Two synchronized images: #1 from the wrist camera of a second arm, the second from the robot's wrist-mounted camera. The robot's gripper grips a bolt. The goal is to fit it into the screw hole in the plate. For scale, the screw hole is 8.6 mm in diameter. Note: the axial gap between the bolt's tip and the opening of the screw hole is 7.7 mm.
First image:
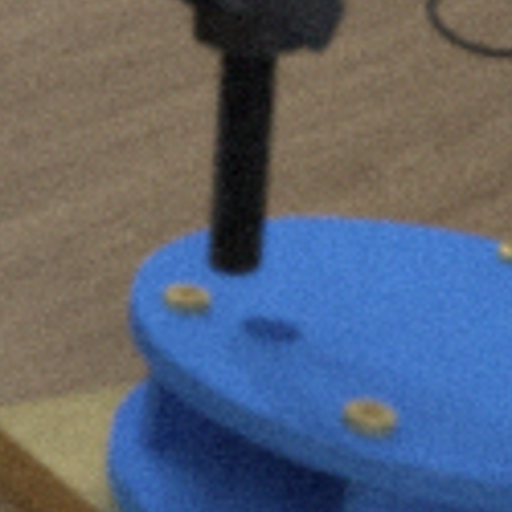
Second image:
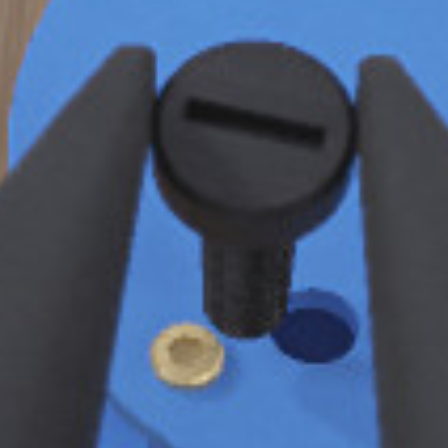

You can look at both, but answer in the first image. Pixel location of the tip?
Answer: [234, 264]
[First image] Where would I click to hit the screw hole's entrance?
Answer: [270, 329]
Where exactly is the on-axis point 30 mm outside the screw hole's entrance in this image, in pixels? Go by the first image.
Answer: [308, 125]
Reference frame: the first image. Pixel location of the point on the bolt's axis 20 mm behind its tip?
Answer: [243, 132]
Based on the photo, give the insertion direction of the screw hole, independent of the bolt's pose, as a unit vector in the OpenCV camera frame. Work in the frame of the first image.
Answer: [-0.15, 0.91, 0.38]
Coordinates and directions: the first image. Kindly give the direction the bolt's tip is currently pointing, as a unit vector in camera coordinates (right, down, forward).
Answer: [-0.05, 0.88, 0.47]
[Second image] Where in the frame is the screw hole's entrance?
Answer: [314, 325]
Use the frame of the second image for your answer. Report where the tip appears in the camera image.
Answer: [245, 303]
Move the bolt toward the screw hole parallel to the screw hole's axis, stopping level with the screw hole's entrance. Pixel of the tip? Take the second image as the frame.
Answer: [243, 339]
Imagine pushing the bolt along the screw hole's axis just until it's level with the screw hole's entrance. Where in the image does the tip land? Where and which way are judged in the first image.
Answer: [225, 315]
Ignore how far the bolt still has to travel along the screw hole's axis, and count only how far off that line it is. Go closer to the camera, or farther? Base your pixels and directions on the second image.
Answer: Farther.
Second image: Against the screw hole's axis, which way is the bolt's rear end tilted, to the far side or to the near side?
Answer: Near side
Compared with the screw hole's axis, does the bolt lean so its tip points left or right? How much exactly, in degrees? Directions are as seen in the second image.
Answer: 0°
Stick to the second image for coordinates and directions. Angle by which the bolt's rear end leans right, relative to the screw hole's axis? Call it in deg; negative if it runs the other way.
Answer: 0
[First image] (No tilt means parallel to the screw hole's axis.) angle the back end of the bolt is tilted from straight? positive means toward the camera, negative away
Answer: +6°
